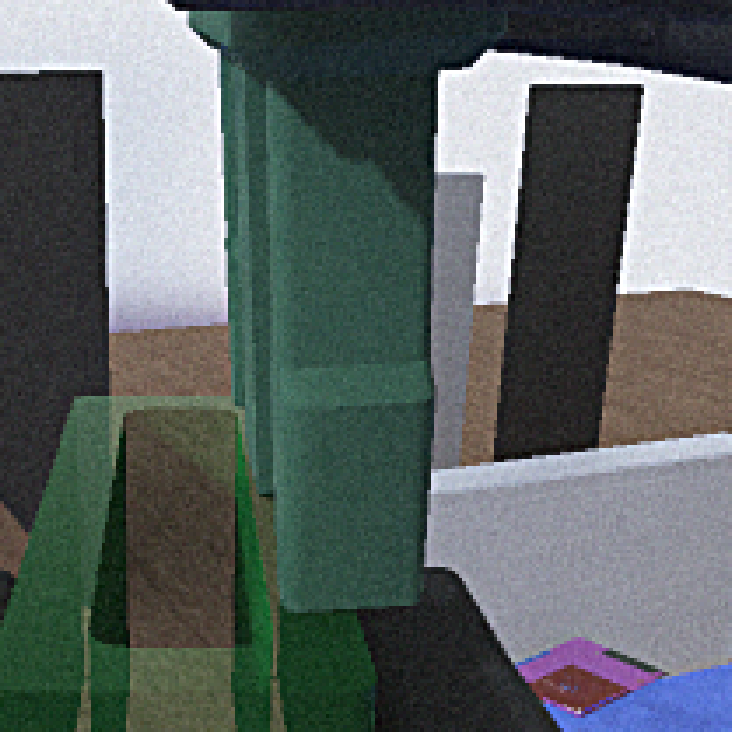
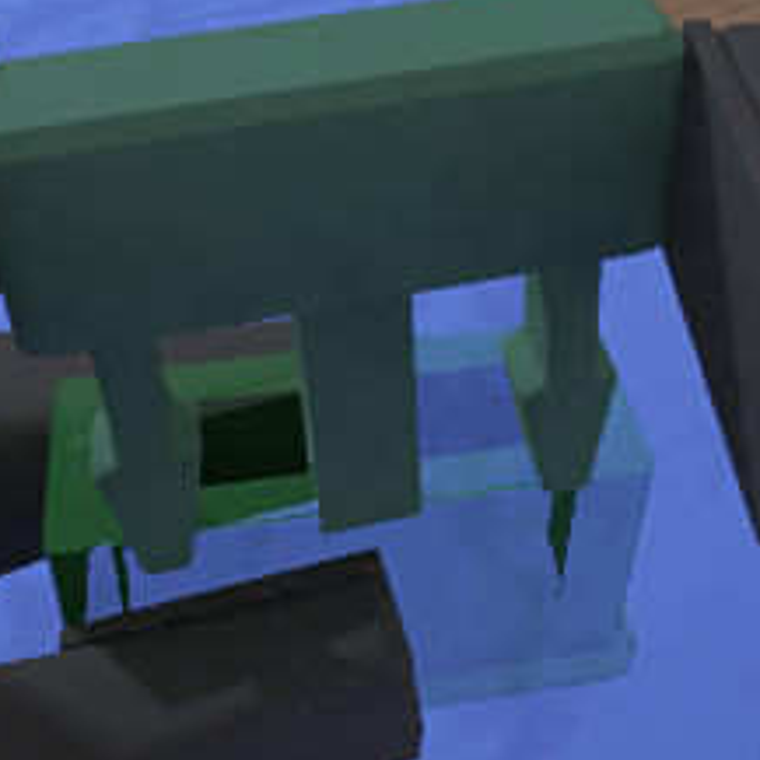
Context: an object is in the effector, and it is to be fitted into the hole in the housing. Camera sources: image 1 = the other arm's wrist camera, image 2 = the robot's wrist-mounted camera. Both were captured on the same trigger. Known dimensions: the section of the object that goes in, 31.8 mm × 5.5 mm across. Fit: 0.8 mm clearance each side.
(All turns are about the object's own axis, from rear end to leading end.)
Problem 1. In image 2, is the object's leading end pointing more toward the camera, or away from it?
Away
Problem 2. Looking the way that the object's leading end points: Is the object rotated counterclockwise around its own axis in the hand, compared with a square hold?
Yes
